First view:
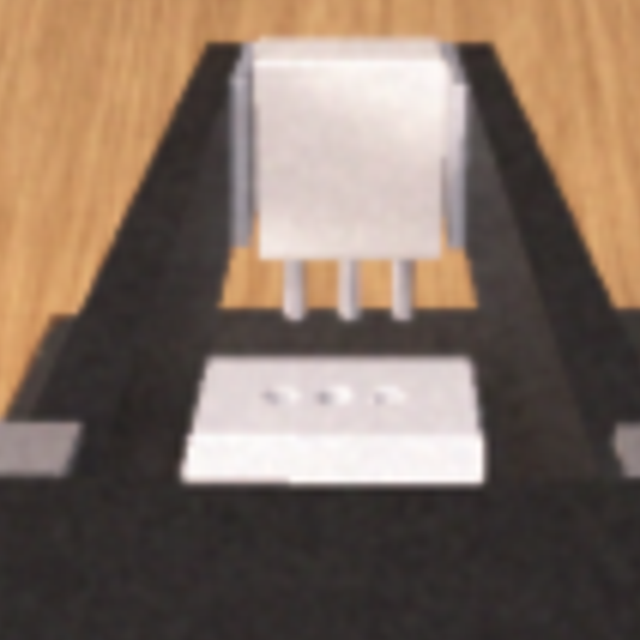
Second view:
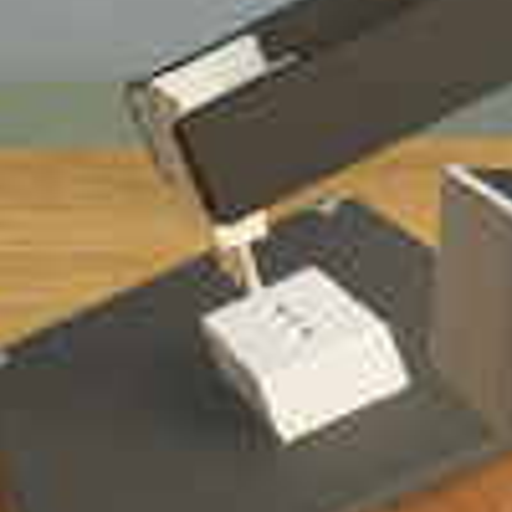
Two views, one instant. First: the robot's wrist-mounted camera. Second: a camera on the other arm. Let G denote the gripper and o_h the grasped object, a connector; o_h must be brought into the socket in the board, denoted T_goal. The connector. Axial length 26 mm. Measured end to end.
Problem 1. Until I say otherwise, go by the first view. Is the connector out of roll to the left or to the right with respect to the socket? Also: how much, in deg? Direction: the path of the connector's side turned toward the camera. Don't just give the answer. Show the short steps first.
Across its tip, its midline runs from (286,313) to (413,313)
Matched to the socket, that would run from (286,313) to (413,314)
So it's rolled about 1° to the right
Final answer: 1° right
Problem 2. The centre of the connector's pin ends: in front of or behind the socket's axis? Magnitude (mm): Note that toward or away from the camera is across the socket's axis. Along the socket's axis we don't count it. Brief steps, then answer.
The first view: tip at (349,314), socket at (334,396)
The second view: tip at (240,280), socket at (287,321)
Let g be the gap along the axis, d the offset away from the first view's camera, and s the offset to the right in the first view
s ≈ 1.4 mm
In the first view it looks 7.8 mm out along the axis: 0.89 g + 0.45 d = 7.8
In the second view it looks -3.4 mm across the axis (right is positive): -0.98 d - 0.19 s = -3.4
Solving: g = 7.1 mm, d = 3.2 mm
Final answer: 3.2 mm behind
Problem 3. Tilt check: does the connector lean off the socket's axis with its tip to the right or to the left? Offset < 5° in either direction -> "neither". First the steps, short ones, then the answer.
Tip at (349,314)
20 mm back along its center line: (349,118)
If it were straight, that would be at (350,110)
The difference has a component of 1.1 px to the left
At about 11.2 px/mm, that's 1.1 / 11.2 = 0.1 mm
Its tail end leans asin(0.1 / 20) = 0° that way
Final answer: neither
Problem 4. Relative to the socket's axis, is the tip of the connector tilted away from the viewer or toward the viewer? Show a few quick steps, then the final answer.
Tip at (349,314)
20 mm back along its center line: (349,118)
If it were straight, that would be at (350,110)
The difference has a component of 7.0 px toward the viewer
At about 3.09 px/mm, that's 7.0 / 3.09 = 2.3 mm
Its tail end leans asin(2.3 / 20) = 7° that way, so its tip points away from the viewer
Final answer: Away
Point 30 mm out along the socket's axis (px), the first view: (334,88)
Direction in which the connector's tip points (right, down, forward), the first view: [0.00, 0.93, 0.36]
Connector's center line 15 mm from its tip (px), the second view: (210,170)
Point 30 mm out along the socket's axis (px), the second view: (200,110)
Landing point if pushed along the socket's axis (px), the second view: (261,329)
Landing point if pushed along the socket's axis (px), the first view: (349,381)
